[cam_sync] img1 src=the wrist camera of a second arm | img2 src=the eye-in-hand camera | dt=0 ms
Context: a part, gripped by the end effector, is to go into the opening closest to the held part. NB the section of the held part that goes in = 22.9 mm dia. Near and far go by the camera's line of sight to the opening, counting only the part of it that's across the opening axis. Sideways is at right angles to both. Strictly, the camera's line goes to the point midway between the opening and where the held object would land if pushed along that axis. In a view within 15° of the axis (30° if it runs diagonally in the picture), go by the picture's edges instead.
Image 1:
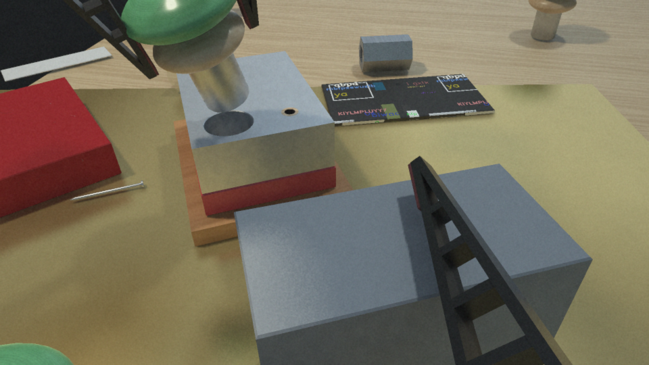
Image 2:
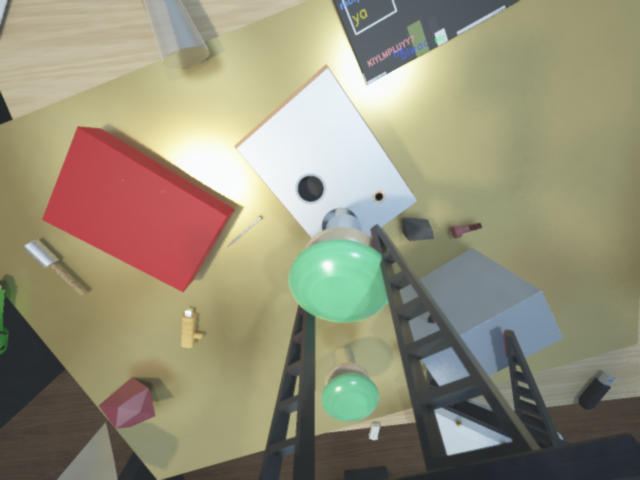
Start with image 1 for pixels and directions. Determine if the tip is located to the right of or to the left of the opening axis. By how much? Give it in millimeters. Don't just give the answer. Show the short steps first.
Tip at [228, 97], opening at [228, 122]
Gap along the axis ≈ 13.5 mm
Pushed straight in, it lands at [232, 121]
Its miss has a component of 3.7 px to the right
Scale that way ≈ 1.96 px/mm
Offset = 3.7 / 1.96 = 1.9 mm
Answer: right, 1.9 mm
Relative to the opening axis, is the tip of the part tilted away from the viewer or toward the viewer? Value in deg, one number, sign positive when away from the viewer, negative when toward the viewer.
8
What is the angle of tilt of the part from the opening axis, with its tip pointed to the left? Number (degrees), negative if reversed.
-15
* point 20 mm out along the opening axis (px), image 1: [222, 87]
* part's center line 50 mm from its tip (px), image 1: [182, 7]
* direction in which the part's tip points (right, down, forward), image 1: [0.24, 0.63, 0.74]
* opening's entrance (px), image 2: [340, 226]
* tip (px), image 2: [344, 228]
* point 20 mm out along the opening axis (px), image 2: [343, 234]
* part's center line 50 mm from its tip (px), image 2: [340, 281]
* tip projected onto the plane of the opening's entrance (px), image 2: [341, 223]
